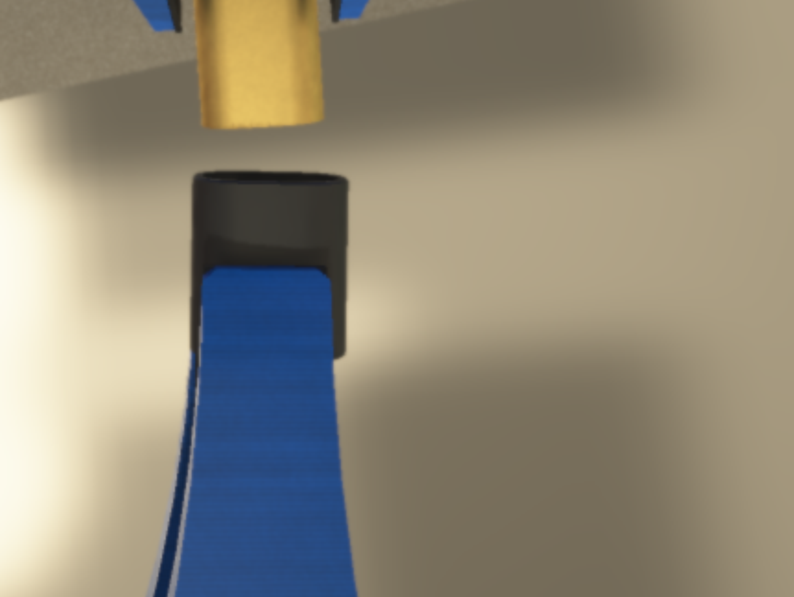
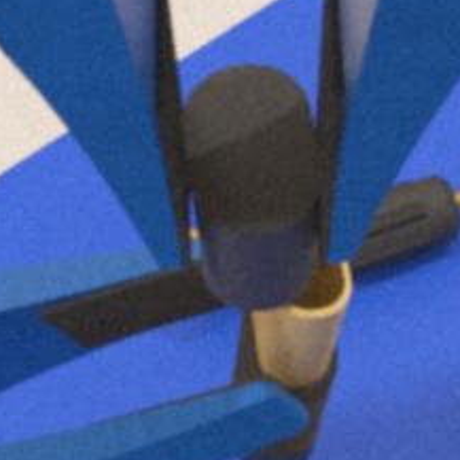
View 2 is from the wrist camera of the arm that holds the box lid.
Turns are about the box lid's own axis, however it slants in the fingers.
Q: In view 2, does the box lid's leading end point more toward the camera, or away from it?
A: Away
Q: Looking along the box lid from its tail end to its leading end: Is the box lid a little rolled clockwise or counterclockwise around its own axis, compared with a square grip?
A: Counterclockwise
